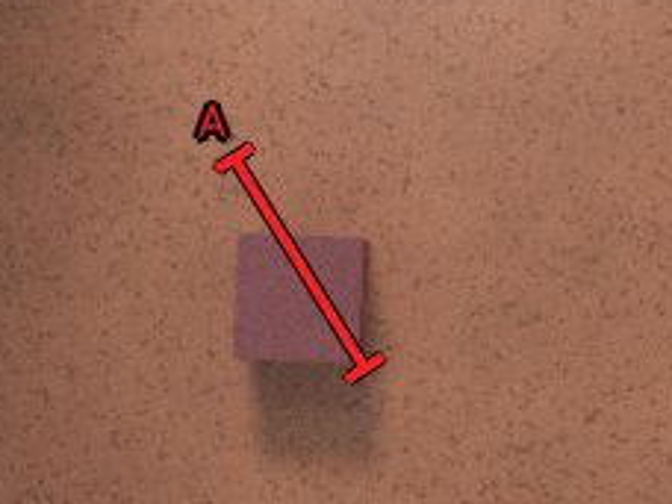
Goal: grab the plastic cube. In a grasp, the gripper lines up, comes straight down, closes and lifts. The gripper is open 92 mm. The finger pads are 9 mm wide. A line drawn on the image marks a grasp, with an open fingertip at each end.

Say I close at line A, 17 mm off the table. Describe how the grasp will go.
It's held firmly, and lifts cleanly.
